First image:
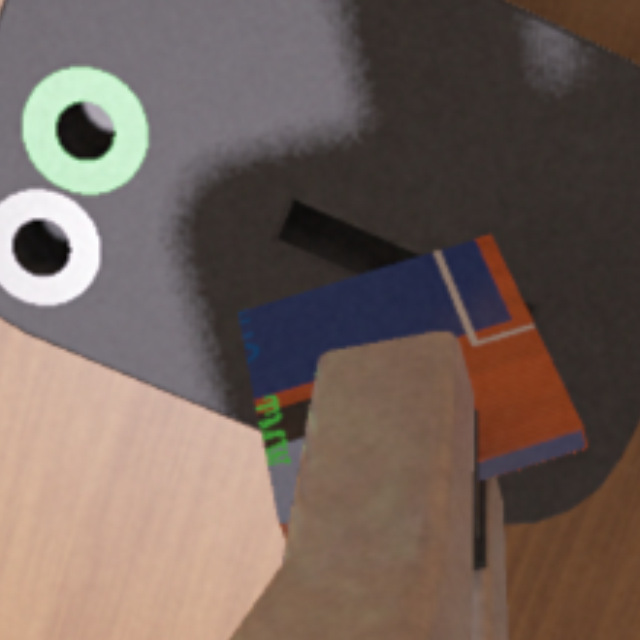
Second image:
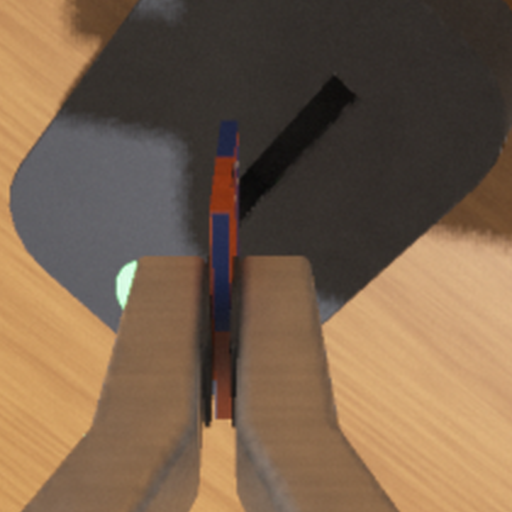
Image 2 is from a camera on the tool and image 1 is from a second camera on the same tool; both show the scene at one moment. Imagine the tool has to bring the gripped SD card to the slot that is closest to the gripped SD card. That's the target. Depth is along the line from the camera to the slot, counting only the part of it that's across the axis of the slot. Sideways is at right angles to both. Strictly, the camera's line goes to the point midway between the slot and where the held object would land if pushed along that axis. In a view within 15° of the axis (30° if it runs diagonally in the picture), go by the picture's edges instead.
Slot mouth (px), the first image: (407, 274)
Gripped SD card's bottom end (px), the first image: (367, 282)
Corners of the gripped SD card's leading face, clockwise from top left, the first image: (237, 311), (490, 233), (495, 253), (244, 330)
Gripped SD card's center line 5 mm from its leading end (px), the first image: (376, 309)
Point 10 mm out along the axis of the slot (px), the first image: (407, 295)
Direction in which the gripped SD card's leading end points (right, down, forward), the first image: [-0.21, -0.59, 0.78]
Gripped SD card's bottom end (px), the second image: (231, 211)
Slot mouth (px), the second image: (284, 153)
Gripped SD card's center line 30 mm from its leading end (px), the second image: (222, 312)
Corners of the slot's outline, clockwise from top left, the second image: (332, 75), (357, 98), (239, 222), (217, 202)
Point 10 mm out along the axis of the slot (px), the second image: (259, 182)
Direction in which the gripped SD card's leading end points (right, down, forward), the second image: [0.00, -0.46, 0.89]
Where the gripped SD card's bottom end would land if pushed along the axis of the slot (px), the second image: (264, 171)
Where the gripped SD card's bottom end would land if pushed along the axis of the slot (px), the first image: (370, 255)
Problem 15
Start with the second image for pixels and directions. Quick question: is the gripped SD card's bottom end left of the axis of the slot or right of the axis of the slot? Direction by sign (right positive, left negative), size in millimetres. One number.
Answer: 0
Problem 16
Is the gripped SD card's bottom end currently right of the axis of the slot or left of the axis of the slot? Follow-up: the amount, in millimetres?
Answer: 0 mm
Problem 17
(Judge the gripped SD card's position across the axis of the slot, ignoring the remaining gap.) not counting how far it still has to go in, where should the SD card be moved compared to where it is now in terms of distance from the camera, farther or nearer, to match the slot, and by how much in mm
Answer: nearer, 4 mm
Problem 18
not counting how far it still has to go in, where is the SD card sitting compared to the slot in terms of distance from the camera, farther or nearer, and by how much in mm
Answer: farther, 4 mm
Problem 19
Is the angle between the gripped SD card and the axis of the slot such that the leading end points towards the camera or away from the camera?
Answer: Away
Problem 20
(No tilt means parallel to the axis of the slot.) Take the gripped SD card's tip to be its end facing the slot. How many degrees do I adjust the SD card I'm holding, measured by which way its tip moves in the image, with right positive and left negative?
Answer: 12°
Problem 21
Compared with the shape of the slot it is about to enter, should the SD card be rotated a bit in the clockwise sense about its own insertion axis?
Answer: Yes
